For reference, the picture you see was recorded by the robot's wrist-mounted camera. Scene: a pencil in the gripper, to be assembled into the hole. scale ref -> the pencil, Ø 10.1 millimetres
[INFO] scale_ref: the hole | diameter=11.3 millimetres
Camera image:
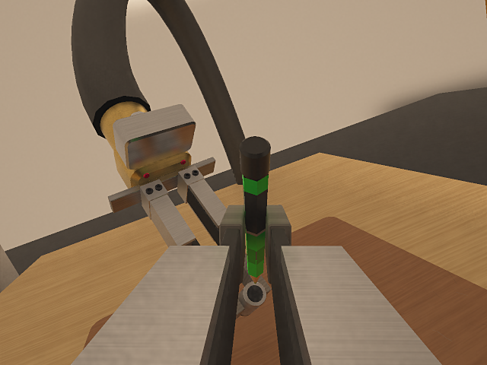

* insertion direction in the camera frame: [-0.25, 0.56, 0.79]
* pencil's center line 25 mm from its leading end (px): [255, 267]
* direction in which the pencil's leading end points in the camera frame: [0.02, 0.62, 0.78]

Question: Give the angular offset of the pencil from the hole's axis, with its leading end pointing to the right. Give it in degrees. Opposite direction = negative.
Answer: 16

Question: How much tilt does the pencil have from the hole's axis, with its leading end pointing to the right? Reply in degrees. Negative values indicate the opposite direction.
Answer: 16
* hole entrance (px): [255, 293]
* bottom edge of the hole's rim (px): [255, 302]
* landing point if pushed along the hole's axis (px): [250, 288]

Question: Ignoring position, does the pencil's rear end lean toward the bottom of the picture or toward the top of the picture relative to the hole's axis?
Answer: up
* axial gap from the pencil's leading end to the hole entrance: 11.4 mm
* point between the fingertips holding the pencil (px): [255, 228]
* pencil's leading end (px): [255, 283]

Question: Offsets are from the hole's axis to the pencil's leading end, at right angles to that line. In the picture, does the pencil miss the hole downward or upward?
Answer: It misses upward in the picture.
